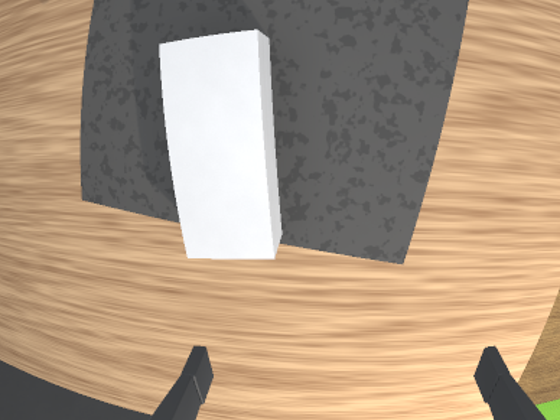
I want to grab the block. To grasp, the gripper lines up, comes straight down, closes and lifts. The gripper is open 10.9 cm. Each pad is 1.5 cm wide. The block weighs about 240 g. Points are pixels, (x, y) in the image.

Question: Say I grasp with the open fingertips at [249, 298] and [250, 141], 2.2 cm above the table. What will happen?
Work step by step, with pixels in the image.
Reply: Way in: a finger hits the block at [230, 144].
Answer: A finger hits the block on the way in.
